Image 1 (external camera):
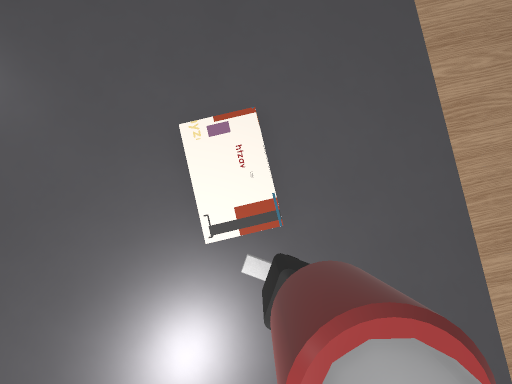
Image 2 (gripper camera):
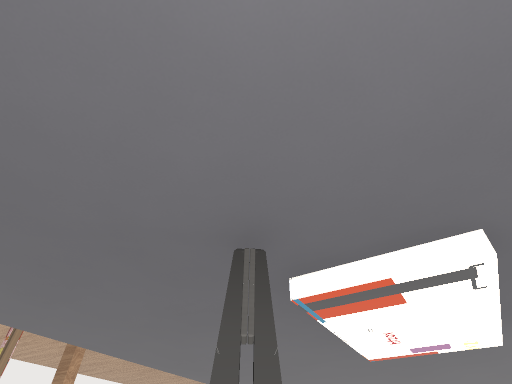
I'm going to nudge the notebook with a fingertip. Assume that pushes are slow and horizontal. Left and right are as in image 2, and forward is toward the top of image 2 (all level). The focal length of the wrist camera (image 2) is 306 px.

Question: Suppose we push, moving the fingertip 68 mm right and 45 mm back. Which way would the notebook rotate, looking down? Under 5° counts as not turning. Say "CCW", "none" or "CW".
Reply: none
